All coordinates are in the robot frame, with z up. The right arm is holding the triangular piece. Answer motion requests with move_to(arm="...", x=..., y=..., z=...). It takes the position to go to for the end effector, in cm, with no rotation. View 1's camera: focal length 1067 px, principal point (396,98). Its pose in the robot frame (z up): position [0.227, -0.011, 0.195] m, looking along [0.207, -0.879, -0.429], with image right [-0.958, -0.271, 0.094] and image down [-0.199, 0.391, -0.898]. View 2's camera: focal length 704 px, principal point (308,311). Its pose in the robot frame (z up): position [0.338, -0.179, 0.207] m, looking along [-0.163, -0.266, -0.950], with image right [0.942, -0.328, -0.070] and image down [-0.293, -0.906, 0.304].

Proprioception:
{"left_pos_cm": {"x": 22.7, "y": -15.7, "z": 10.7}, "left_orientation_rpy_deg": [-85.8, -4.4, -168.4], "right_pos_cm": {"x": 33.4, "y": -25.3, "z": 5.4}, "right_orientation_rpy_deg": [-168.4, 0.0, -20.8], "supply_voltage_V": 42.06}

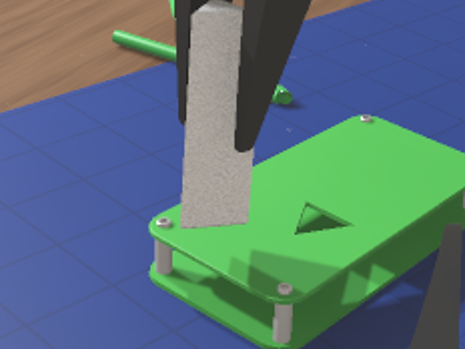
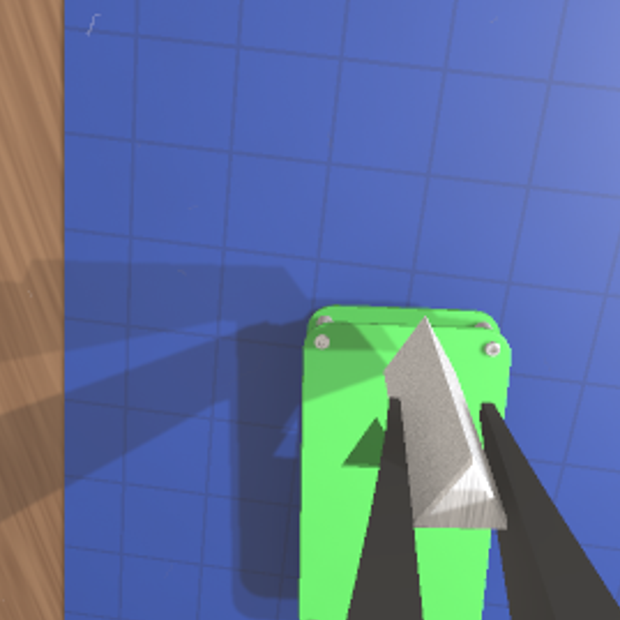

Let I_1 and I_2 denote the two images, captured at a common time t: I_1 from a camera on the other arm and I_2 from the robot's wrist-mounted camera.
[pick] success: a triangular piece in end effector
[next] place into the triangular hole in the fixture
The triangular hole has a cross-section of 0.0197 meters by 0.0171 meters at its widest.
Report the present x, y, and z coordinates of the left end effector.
{"x": 22.7, "y": -15.7, "z": 10.7}

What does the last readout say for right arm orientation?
[-168.4, 0.0, -20.8]

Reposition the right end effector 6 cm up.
move_to(arm="right", x=33.4, y=-25.3, z=11.4)
